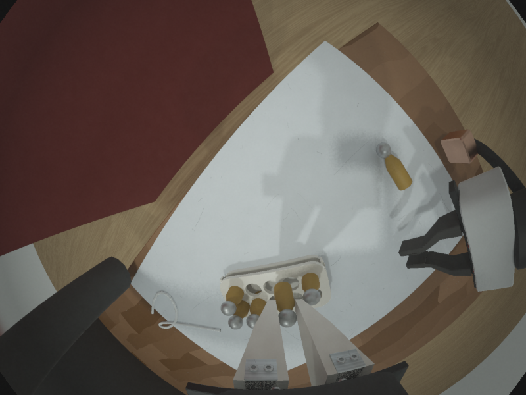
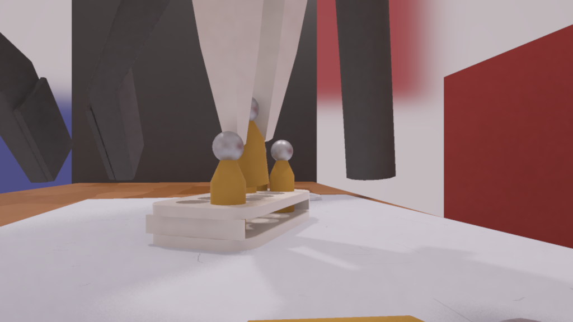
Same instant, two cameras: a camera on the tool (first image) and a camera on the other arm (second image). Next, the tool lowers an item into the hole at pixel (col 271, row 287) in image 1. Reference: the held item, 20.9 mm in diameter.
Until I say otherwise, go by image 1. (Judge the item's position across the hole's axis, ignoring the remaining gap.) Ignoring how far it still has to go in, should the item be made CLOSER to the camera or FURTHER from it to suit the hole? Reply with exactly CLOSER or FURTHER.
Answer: FURTHER

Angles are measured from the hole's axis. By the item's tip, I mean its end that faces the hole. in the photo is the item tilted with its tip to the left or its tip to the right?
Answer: left

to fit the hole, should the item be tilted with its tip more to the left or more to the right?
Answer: right

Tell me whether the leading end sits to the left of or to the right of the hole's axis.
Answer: right

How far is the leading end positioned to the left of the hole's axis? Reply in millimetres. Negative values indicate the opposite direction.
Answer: -13.4
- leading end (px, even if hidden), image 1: (282, 288)
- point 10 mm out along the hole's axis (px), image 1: (270, 292)
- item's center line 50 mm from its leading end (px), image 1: (287, 317)
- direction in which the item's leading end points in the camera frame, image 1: [0.00, -0.18, 0.98]
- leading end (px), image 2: (253, 184)
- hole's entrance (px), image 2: (259, 196)
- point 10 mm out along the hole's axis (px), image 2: (259, 182)
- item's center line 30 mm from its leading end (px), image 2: (248, 140)
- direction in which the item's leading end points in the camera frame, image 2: [0.10, 0.99, 0.13]
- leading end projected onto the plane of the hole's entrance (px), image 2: (253, 198)
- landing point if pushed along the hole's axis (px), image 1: (283, 284)
